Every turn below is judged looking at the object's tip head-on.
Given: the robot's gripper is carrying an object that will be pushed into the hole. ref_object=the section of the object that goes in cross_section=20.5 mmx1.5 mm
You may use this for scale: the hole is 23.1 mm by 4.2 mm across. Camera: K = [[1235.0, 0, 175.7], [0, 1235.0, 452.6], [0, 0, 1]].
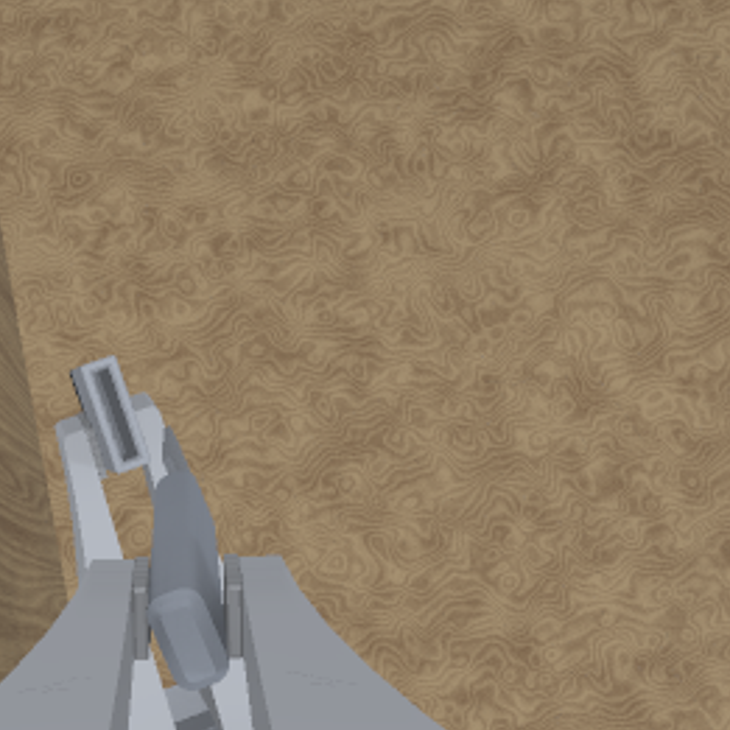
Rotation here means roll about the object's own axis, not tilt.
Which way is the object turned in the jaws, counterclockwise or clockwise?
Clockwise
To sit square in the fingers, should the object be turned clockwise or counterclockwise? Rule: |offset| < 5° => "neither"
Counterclockwise
